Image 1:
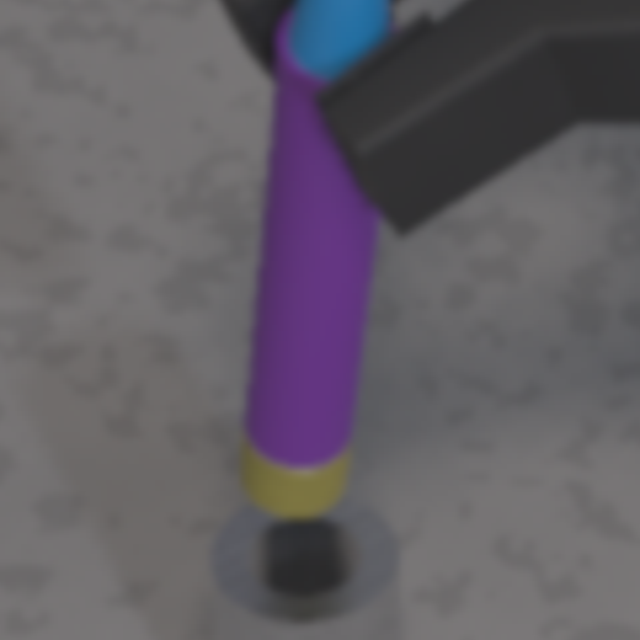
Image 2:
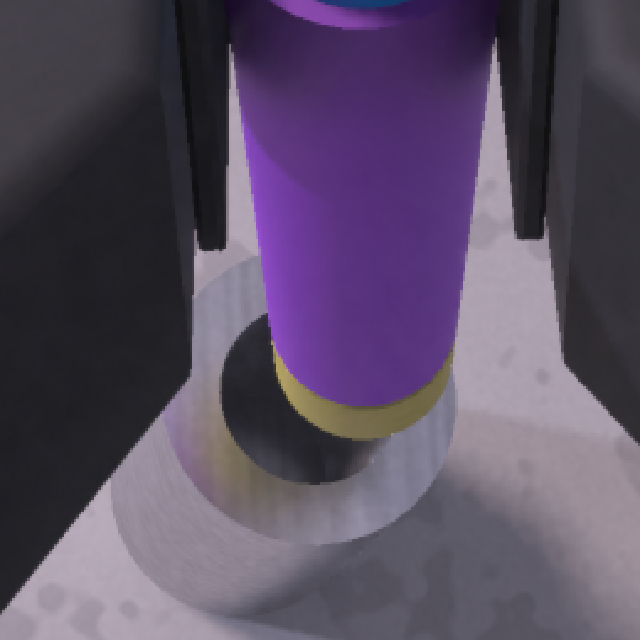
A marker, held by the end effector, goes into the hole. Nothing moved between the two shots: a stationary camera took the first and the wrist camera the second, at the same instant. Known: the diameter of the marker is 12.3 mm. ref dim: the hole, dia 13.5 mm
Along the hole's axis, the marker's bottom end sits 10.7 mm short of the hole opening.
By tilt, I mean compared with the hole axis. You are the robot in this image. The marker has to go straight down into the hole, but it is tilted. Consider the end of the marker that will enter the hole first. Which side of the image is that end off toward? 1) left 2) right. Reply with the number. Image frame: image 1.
1
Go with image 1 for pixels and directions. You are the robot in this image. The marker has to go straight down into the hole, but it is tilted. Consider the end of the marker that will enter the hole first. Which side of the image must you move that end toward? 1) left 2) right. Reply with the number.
2
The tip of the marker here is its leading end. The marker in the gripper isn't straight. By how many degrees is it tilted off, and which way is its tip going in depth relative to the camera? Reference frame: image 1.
11°, tip away from the camera
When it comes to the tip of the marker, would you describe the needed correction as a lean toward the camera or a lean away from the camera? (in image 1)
Toward
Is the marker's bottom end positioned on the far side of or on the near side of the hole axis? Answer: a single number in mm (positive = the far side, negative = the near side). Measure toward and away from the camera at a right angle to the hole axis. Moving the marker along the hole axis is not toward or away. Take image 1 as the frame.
1.4
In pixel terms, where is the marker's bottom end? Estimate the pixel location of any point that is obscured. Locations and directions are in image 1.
(292, 479)
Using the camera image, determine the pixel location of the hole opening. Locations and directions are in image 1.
(304, 556)
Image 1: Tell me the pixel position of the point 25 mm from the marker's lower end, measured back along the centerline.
(307, 340)
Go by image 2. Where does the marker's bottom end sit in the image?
(363, 354)
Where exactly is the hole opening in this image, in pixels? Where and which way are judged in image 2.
(310, 392)
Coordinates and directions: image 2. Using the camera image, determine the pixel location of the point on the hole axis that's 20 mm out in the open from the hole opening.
(368, 318)
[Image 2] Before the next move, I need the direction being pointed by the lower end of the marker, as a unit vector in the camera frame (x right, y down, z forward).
[-0.01, 0.41, 0.91]
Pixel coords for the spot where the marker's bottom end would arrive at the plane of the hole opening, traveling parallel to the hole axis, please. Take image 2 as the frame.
(333, 391)
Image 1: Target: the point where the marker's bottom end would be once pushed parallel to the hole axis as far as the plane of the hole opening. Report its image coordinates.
(296, 548)
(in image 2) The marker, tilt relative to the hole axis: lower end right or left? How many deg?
right, 12 degrees
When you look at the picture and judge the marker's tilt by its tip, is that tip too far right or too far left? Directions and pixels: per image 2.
The tip is too far right.
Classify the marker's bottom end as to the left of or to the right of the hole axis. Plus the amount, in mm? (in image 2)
right, 1.7 mm
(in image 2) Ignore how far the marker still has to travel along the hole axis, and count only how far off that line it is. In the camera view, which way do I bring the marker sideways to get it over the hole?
To the left
